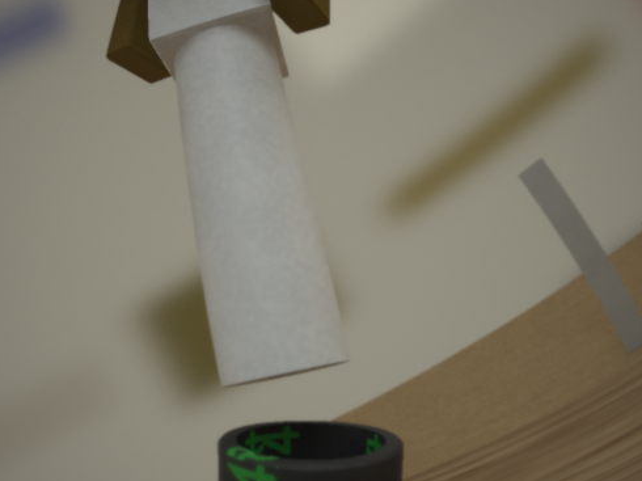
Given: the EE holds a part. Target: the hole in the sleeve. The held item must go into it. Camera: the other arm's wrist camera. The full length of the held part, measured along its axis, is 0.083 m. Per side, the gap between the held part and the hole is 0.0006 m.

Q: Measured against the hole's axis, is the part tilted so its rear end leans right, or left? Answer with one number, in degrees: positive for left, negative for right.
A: 13.1
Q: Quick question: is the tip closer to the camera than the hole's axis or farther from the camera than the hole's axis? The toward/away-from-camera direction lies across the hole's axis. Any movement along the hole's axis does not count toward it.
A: Farther
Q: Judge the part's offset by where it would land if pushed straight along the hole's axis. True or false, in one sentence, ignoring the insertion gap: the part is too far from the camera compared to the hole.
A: True, it is too far from the camera.
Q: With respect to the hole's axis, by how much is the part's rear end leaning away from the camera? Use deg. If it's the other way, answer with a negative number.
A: 8.1
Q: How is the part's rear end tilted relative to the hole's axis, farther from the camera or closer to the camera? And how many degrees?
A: Farther, 8.1°
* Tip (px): [286, 374]
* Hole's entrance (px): [310, 438]
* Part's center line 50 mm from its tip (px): [224, 57]
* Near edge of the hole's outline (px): [313, 460]
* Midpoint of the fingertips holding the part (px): [207, 39]
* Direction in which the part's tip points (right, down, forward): [0.22, 0.94, -0.26]
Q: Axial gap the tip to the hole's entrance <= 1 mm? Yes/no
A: No
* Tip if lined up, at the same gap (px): [311, 379]
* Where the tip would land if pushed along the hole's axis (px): [285, 430]
